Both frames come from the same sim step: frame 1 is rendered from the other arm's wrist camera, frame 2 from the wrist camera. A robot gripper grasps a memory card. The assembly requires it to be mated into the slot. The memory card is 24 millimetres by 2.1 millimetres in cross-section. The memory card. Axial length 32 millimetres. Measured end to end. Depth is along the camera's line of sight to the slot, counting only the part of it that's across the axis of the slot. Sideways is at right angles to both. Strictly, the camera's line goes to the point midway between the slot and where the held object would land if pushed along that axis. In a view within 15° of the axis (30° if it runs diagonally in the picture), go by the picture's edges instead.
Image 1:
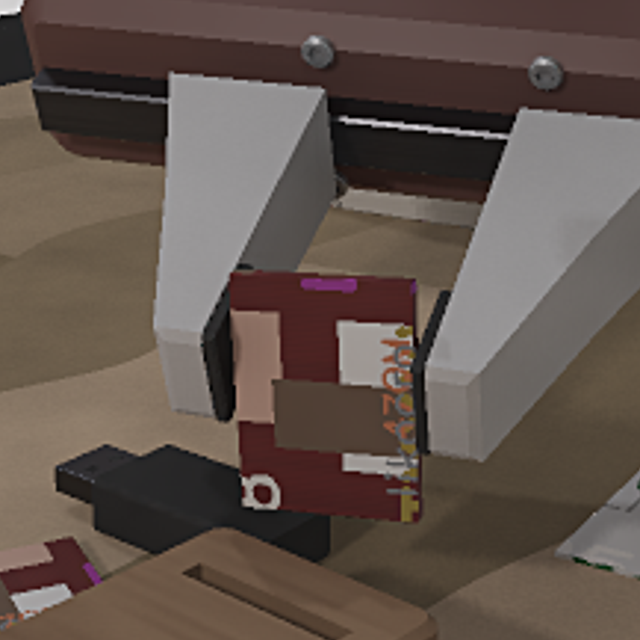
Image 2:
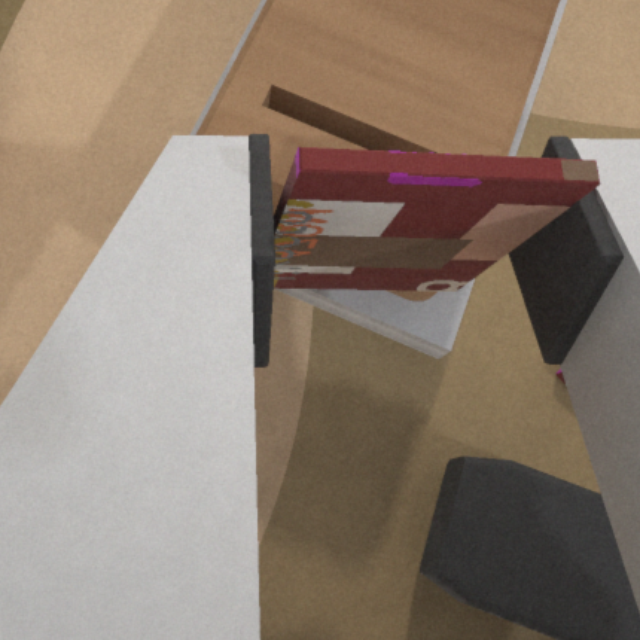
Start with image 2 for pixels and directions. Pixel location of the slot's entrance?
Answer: (357, 132)
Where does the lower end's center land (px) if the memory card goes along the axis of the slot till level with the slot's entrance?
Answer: (352, 287)
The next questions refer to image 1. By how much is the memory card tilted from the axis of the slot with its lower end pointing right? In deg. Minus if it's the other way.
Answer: 2
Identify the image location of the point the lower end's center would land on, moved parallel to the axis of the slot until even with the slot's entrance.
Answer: (332, 527)
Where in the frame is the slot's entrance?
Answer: (264, 601)
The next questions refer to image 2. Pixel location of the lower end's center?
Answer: (356, 281)
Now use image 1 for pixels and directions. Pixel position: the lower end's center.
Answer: (331, 512)
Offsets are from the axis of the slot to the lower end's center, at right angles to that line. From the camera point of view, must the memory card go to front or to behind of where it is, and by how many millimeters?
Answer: To front, 19.1 mm
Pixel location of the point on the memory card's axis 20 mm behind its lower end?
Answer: (325, 366)
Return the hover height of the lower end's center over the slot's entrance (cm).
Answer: 0.22
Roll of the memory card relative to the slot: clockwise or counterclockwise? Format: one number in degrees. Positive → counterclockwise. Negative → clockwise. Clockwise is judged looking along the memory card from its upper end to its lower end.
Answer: 24
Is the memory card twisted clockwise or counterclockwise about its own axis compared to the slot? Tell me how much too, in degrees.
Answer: 24 degrees counterclockwise
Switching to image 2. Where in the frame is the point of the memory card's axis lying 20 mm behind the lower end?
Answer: (407, 220)
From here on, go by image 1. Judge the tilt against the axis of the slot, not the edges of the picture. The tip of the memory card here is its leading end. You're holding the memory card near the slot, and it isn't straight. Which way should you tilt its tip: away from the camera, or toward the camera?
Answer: away
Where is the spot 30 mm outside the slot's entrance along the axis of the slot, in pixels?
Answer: (258, 366)
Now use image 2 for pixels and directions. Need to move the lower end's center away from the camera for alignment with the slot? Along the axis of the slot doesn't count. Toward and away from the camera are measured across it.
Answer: Yes
